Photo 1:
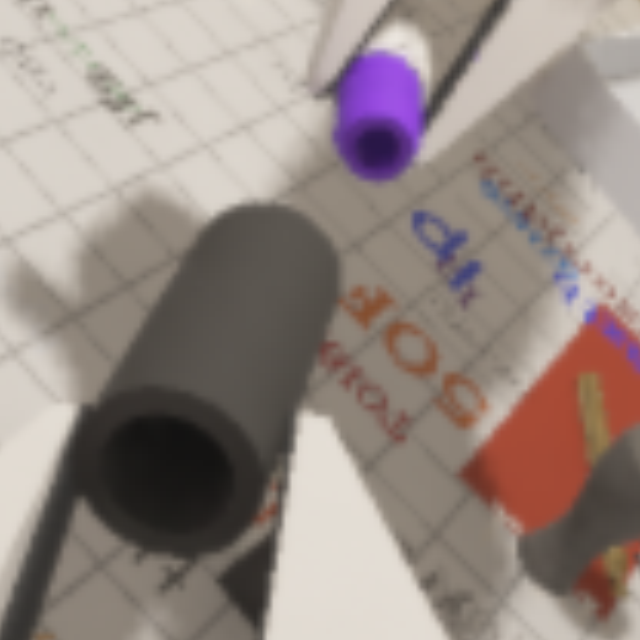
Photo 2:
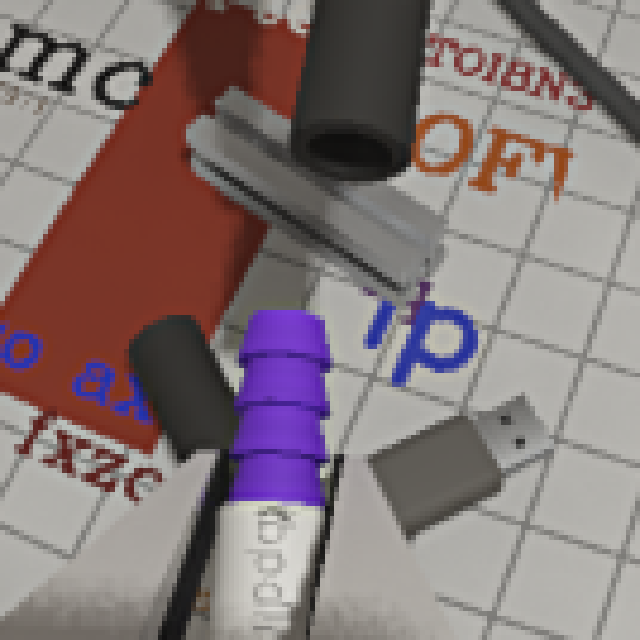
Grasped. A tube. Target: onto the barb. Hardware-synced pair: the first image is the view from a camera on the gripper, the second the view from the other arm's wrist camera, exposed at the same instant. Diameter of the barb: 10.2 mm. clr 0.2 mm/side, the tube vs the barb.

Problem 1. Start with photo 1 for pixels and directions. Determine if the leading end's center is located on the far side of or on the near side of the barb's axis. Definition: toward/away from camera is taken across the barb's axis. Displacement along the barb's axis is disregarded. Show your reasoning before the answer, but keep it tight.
Photo 1: leading end at (266, 273), barb at (377, 148)
Photo 2: leading end at (349, 153), barb at (287, 321)
Let g be the gap along the axis, d the offset away from photo 1's camera, and s the offset to the right in photo 1
s ≈ -9.7 mm
In photo 1 it looks 12.8 mm out along the axis: 0.32 g + 0.94 d + 0.08 s = 12.8
In photo 2 it looks 20.7 mm out along the axis: 0.95 g - 0.27 d + 0.13 s = 20.7
Solving: g = 24.8 mm, d = 6.0 mm
Final answer: Far side
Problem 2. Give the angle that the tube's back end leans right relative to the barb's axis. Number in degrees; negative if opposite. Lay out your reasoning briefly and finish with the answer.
Leading end at (266, 273)
30 mm back along its center line: (194, 419)
If it were straight, that would be at (235, 419)
The difference has a component of 41.3 px left
At about 12.36 px/mm, that's 41.3 / 12.36 = 3.3 mm
Its back end leans asin(3.3 / 30) = 6° that way, so its leading end points right
Final answer: -6
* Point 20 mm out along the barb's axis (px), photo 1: (373, 213)
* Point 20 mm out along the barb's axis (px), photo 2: (298, 151)
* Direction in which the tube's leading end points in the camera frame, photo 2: [-0.09, 0.85, -0.52]
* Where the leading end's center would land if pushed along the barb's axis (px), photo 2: (340, 349)
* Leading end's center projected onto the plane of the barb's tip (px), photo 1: (284, 185)
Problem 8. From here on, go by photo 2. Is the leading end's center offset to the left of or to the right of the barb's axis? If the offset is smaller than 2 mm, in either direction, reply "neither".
Right
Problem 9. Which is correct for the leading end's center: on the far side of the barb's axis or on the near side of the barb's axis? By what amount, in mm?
Far side, 9.6 mm
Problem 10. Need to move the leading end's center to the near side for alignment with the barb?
Yes
